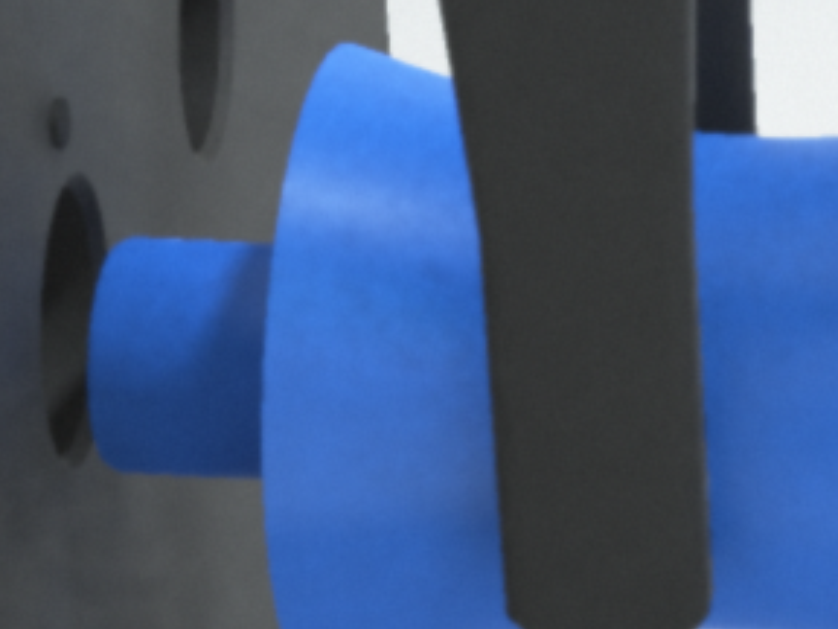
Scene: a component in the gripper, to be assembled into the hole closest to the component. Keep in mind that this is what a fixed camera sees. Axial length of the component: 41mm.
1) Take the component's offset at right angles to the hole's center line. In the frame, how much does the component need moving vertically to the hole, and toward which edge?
1.3 mm, toward the top edge
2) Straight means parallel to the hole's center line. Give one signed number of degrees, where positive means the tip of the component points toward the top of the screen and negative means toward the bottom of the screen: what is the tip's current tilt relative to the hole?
2
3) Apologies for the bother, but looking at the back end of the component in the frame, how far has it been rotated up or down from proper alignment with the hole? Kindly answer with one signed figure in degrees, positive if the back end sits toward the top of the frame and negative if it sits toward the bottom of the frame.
-2°
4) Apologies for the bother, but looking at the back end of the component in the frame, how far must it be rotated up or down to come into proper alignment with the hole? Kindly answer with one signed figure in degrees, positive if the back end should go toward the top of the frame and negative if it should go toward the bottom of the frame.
+2°
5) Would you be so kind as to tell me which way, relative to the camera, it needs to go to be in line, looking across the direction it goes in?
Toward the camera
